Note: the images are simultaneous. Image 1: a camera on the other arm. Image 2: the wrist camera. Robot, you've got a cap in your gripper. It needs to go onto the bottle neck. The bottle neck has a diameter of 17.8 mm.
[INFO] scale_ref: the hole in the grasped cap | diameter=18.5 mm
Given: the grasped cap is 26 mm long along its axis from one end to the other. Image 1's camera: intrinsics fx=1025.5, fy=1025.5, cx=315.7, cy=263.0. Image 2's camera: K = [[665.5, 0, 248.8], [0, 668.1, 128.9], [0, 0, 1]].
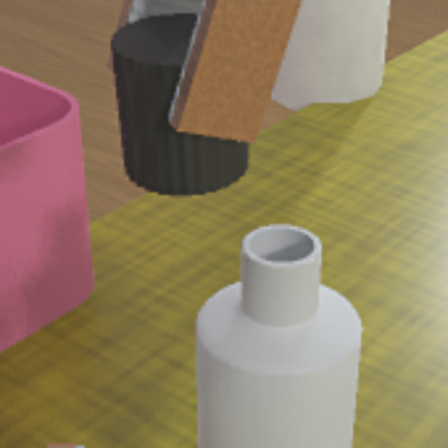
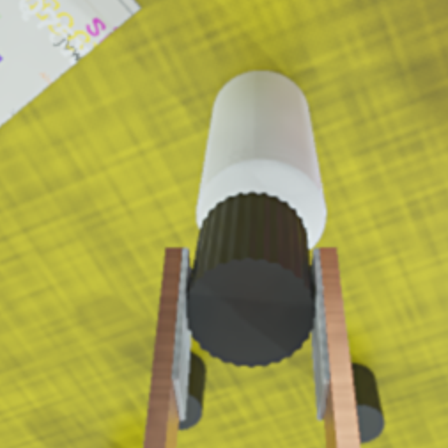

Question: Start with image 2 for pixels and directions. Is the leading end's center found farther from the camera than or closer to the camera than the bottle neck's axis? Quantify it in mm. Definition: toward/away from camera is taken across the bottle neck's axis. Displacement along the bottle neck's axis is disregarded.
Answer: Closer, 23.2 mm
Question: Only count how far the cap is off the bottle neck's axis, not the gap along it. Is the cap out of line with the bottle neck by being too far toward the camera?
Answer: Yes
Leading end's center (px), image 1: [187, 164]
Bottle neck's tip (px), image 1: [281, 244]
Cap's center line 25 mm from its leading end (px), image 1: [178, 43]
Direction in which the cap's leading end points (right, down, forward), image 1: [-0.01, 0.82, 0.57]
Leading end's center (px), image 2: [253, 240]
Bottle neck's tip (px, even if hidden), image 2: [261, 258]
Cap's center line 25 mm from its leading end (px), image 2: [250, 311]
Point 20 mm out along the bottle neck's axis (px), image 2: [261, 307]
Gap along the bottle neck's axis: 26.0 mm
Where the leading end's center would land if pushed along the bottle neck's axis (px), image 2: [254, 182]
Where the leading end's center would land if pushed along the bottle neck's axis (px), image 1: [189, 275]
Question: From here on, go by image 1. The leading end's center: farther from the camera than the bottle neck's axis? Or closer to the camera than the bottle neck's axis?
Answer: Closer
